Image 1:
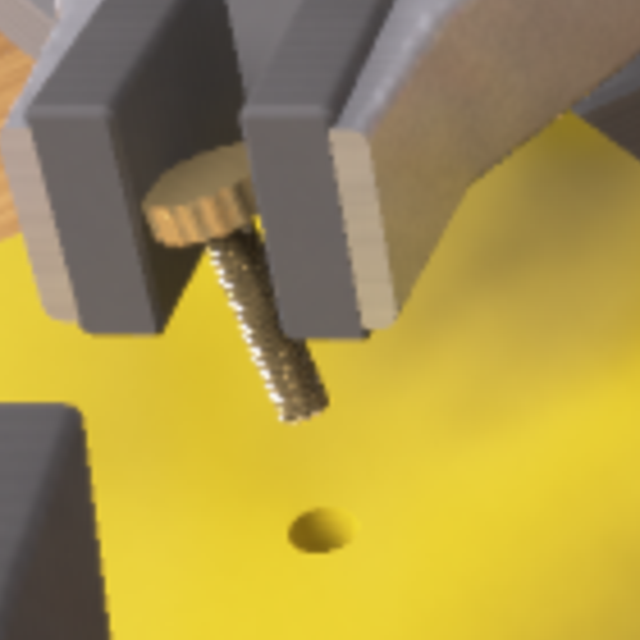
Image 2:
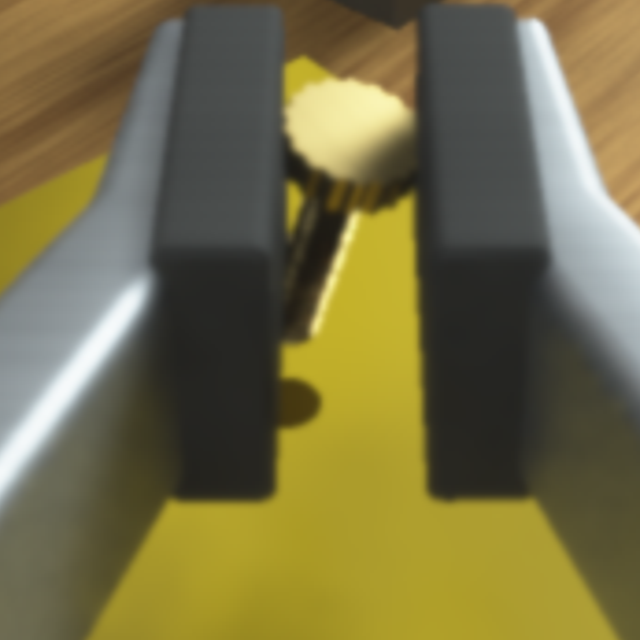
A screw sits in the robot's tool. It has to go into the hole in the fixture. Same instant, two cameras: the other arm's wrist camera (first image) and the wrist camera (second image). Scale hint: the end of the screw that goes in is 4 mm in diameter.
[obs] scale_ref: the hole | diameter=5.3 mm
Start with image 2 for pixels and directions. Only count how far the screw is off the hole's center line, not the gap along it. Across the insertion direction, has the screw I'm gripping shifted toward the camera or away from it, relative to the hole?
It has shifted toward the camera.

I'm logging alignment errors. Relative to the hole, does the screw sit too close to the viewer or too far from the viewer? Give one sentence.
It sits too close to the viewer.

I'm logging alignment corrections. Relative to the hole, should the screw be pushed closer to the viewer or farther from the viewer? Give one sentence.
It should be pushed farther from the viewer.

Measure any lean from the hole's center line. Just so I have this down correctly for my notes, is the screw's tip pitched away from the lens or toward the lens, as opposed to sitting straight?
Away

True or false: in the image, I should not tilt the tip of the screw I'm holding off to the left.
True

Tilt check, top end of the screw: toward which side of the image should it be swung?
Left
